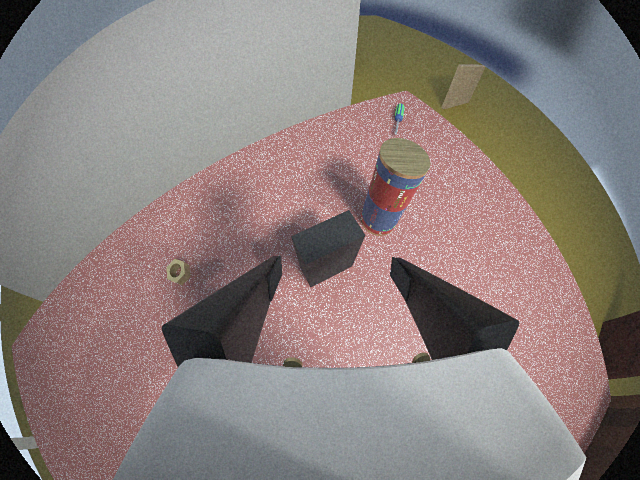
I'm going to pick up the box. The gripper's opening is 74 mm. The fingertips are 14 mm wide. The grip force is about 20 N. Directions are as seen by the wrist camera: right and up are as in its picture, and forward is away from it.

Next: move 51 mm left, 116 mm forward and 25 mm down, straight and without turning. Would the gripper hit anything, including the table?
Yes.
